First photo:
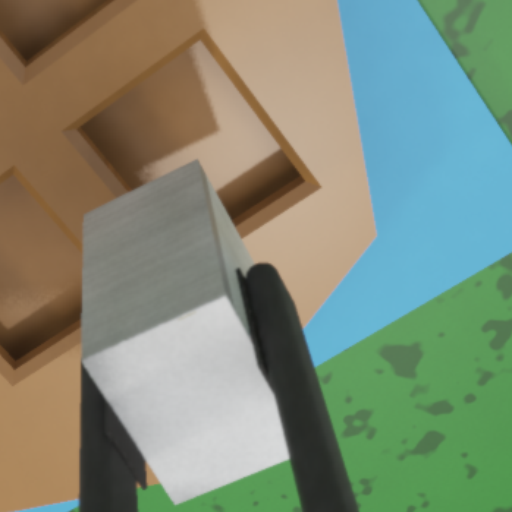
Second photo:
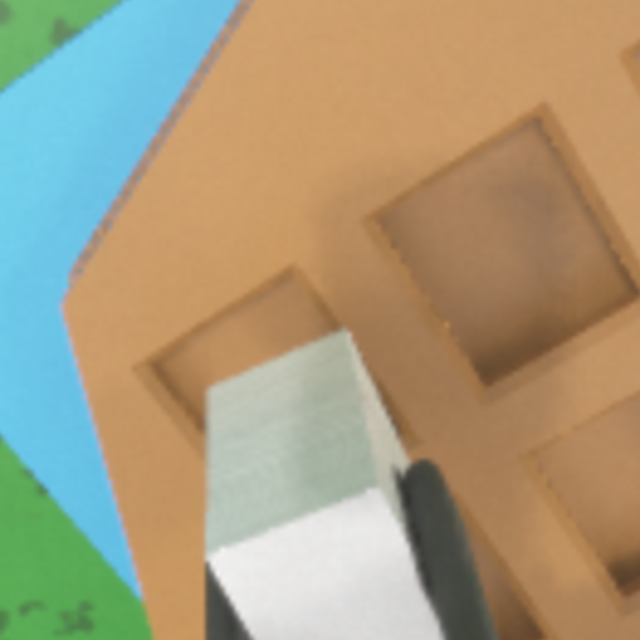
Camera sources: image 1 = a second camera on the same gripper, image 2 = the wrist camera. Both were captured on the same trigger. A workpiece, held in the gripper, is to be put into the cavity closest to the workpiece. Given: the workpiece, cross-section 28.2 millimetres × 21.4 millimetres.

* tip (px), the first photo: (177, 252)
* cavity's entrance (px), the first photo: (192, 159)
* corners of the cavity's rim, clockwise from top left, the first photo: (76, 133), (201, 43), (307, 185), (184, 264)
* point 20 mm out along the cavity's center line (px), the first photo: (200, 204)
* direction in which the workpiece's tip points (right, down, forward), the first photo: [0.04, -0.48, 0.88]
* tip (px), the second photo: (316, 437)
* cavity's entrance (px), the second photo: (278, 406)
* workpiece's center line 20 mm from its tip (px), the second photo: (325, 505)
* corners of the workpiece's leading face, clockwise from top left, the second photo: (208, 387), (346, 327), (420, 486), (288, 538)
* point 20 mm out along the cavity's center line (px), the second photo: (283, 463)
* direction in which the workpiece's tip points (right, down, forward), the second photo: [0.04, -0.48, 0.88]
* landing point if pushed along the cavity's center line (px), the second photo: (306, 368)
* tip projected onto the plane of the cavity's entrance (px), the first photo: (169, 193)

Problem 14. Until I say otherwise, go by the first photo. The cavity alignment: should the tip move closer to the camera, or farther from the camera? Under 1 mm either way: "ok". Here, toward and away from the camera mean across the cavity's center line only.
closer

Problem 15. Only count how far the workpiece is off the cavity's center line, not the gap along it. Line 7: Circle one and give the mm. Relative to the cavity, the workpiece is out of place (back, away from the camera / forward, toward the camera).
Back, away from the camera, 6 mm

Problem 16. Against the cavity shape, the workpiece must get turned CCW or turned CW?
CCW

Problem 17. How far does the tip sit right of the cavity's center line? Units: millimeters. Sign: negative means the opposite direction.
-5

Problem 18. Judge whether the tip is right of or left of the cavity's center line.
left
